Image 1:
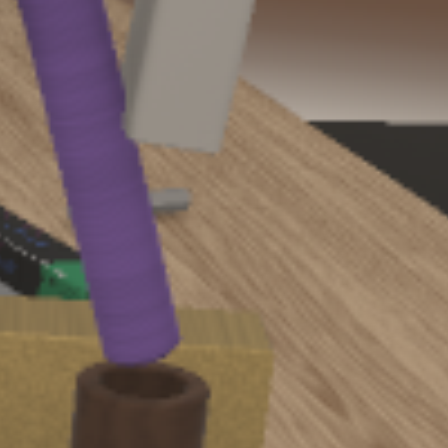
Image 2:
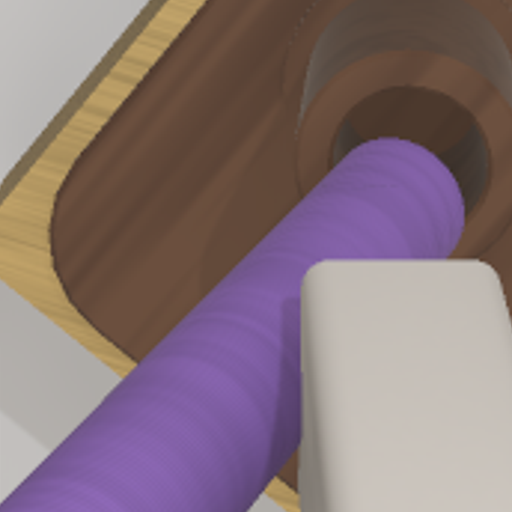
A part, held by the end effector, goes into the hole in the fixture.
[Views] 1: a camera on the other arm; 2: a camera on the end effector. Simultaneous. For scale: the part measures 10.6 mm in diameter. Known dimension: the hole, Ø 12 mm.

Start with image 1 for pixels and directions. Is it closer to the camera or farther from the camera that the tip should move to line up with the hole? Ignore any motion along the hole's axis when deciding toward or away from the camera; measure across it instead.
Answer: Farther
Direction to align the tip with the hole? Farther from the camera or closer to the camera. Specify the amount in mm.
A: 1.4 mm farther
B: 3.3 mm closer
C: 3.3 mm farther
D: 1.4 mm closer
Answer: A
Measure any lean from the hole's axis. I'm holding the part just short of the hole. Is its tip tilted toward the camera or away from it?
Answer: Away from the camera.
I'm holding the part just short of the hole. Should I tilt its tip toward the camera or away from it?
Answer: Toward the camera.
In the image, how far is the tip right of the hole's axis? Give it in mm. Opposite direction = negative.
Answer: -0.4
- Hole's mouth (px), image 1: (143, 381)
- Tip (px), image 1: (143, 351)
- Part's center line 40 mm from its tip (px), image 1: (77, 68)
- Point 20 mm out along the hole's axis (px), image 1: (157, 238)
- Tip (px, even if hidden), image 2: (401, 201)
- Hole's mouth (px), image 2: (409, 165)
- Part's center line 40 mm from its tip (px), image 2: (195, 432)
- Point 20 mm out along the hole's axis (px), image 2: (408, 253)
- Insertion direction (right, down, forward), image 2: [0.11, -0.10, 0.99]
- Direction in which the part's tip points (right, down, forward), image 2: [0.40, -0.15, 0.90]
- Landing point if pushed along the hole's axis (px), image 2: (401, 181)
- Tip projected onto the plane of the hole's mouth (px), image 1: (139, 384)
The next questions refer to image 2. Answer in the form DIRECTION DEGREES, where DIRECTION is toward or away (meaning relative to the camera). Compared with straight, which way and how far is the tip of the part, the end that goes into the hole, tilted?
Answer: toward 4
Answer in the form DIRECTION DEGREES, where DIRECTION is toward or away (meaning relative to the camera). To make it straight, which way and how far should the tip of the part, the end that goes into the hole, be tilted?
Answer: away 4
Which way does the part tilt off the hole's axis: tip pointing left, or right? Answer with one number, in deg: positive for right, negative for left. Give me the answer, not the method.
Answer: 18
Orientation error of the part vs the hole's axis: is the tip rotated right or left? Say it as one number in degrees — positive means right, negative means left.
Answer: 18
